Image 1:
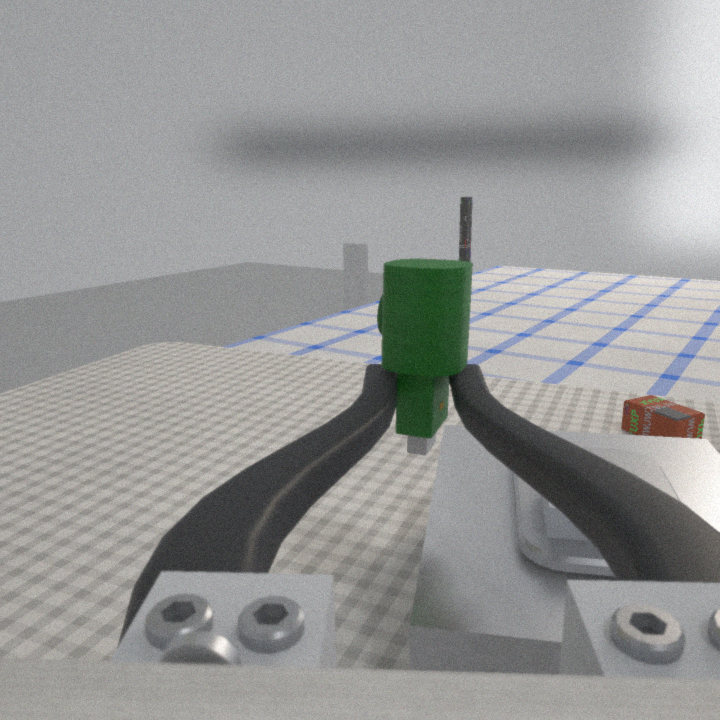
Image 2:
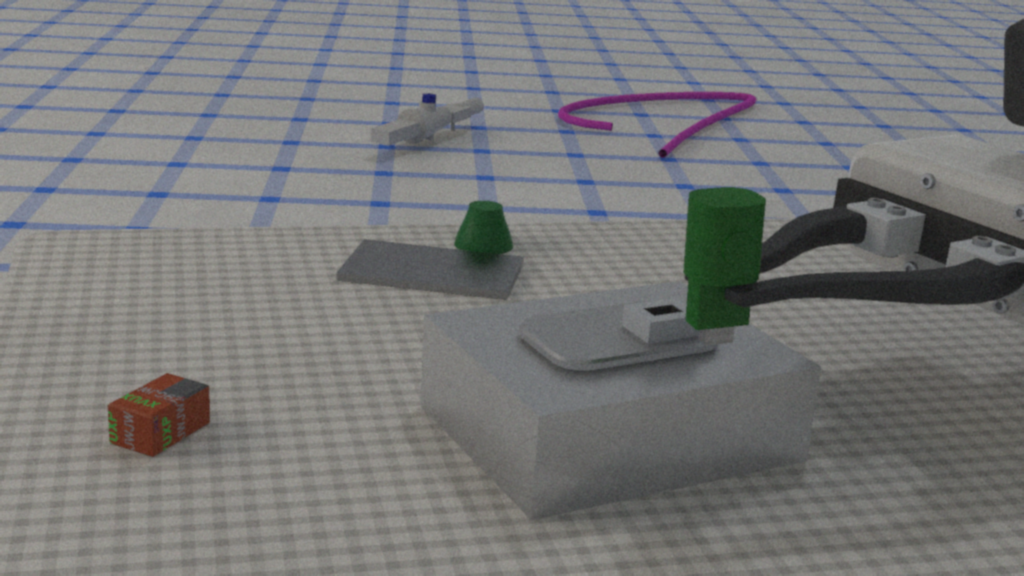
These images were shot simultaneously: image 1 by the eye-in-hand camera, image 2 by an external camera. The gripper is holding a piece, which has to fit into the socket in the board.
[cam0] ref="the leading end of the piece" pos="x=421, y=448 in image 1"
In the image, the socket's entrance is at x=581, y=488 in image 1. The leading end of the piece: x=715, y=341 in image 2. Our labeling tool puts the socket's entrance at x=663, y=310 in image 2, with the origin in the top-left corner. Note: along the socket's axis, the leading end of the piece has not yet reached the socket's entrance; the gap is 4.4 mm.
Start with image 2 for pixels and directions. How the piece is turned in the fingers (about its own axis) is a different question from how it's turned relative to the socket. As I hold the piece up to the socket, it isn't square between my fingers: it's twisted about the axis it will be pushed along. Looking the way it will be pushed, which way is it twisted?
Clockwise
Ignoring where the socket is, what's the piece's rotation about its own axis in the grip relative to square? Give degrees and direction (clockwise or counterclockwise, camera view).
17.0° clockwise
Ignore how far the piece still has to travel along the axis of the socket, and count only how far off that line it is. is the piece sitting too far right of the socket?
yes
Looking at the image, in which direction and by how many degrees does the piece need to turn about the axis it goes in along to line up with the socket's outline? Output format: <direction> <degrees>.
counterclockwise 9.9
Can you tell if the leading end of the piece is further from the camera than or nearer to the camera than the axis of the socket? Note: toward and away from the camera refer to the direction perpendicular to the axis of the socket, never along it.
nearer
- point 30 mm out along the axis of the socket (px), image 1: x=594, y=345
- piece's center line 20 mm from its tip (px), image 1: x=425, y=358
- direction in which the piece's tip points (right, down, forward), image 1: [-0.01, 0.97, 0.24]
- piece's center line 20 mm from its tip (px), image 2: x=721, y=270
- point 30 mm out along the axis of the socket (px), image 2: x=673, y=210
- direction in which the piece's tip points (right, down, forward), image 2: [-0.02, 0.93, 0.35]
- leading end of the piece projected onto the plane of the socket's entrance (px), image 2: x=713, y=356
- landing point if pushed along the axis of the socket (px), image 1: x=421, y=466
